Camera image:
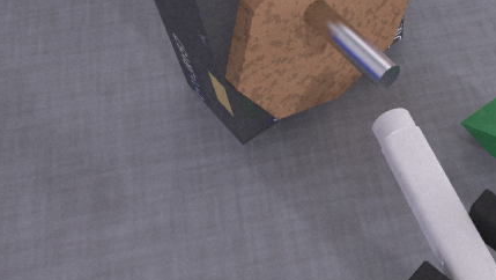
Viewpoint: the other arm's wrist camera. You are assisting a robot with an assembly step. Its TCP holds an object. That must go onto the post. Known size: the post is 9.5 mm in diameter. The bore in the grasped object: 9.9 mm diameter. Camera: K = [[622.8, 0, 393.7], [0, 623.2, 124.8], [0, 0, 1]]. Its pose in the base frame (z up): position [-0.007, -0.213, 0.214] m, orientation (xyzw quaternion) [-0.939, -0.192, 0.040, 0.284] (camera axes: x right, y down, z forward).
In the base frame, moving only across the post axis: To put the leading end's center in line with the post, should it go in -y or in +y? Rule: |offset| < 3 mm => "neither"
neither
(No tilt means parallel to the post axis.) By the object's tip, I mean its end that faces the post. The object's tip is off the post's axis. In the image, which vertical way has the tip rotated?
Up
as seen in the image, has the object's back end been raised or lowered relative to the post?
it's been lowered.
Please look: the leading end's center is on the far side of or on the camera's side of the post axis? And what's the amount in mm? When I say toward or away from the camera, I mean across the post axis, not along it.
far side, 19.0 mm
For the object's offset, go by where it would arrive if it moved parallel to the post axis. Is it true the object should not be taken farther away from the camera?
Yes
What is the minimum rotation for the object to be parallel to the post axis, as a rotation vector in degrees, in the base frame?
[1, 2, 18]
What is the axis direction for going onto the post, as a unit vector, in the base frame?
[-0.91, 0.42, 0.00]
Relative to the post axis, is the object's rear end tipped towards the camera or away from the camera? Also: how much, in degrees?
towards, 10 degrees
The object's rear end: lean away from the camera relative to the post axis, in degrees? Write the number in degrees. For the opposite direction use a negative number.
-10
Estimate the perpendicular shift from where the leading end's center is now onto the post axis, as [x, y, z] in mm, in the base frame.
[0.2, 0.5, 21.5]
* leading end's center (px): (390, 121)
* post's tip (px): (388, 77)
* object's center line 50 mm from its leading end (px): (457, 246)
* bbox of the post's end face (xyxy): [377, 65, 399, 89]
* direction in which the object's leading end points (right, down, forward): [-0.41, -0.75, 0.52]
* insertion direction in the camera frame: [-0.67, -0.63, 0.39]
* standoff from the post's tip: 2.2 mm
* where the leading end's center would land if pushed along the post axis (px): (386, 117)
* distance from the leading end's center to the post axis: 21.5 mm
